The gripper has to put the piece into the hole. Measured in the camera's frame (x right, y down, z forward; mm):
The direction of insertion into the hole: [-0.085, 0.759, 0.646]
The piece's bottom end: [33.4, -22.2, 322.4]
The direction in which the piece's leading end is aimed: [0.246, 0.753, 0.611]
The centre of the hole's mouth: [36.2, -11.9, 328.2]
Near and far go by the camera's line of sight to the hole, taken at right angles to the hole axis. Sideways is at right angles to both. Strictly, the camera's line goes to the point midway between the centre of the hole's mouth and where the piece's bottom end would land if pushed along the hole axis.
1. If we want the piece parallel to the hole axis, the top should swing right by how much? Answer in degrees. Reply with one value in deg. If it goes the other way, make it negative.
19
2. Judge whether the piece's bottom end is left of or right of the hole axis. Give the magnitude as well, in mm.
left, 4.1 mm
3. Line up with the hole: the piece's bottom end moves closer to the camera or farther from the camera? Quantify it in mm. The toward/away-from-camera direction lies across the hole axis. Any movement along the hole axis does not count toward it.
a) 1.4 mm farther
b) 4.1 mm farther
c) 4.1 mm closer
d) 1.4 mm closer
d
